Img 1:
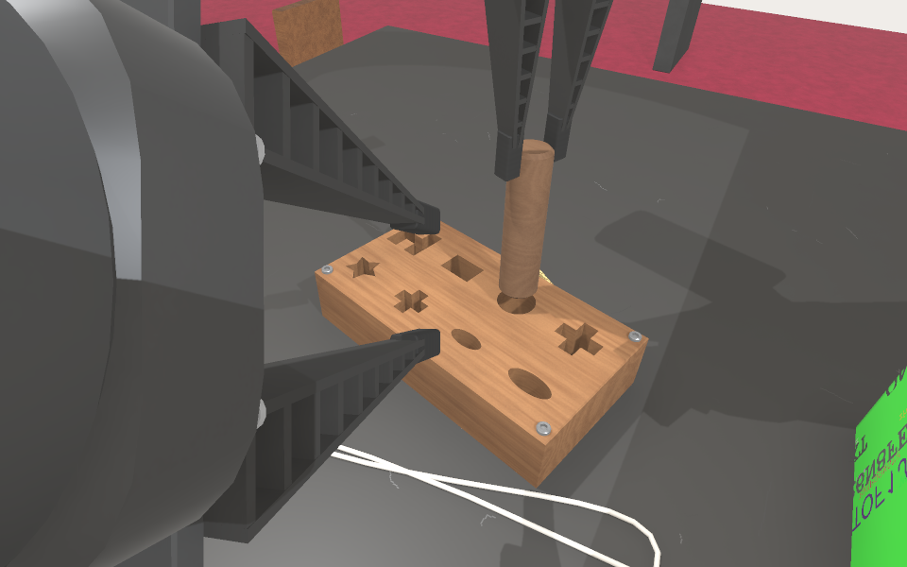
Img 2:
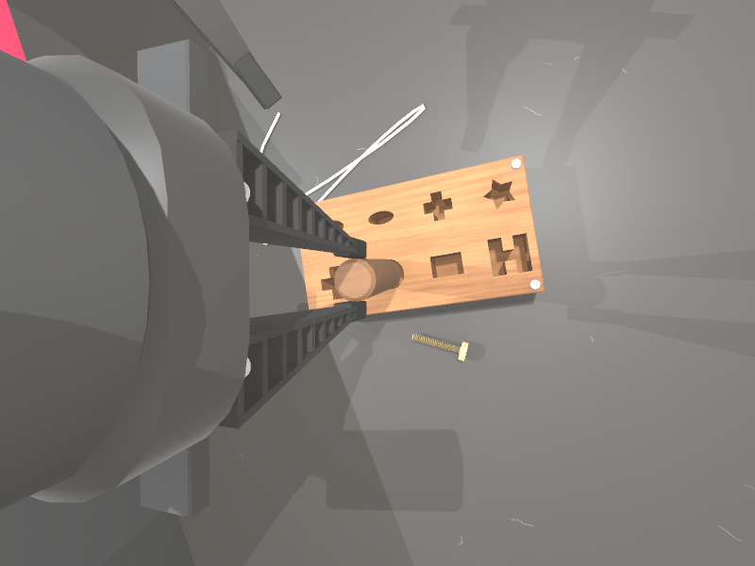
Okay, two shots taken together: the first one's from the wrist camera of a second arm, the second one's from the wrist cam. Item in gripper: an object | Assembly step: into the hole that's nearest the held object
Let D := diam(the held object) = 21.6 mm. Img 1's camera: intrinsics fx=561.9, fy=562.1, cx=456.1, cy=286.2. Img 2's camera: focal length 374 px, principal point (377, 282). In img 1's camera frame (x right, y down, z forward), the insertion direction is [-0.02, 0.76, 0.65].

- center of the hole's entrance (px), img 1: (516, 300)
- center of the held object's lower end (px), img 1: (517, 289)
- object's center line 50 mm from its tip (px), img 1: (525, 209)
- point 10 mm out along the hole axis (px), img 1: (518, 287)
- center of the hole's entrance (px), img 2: (389, 274)
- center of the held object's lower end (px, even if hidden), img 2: (386, 274)
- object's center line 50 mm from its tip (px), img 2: (369, 277)
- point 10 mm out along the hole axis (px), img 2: (385, 274)
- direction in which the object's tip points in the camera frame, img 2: [0.22, -0.06, 0.97]
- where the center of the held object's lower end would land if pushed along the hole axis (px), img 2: (389, 274)
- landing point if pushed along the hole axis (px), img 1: (516, 300)
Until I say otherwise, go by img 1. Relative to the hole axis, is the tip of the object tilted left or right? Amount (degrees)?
right, 1 deg
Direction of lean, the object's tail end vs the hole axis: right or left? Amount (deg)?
left, 1 deg
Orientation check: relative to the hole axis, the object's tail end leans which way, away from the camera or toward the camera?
away
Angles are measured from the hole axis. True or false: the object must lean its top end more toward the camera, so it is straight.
True
